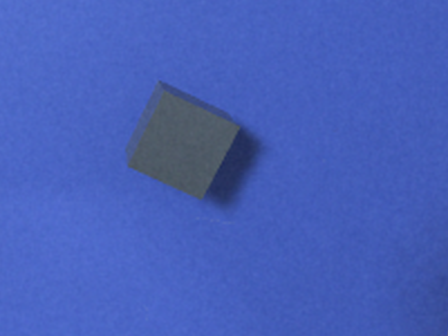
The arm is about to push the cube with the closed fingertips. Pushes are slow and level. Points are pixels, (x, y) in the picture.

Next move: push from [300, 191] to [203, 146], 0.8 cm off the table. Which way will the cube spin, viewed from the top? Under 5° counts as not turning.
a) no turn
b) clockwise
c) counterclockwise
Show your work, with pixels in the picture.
In the picture, it goes mostly left.
The center of mass is at [179, 137]. Projected to the push's height, it's at [177, 133].
The push's line passes through the center of mass.
Pushing left, through the center of mass, slides it with almost no turn.
Answer: a
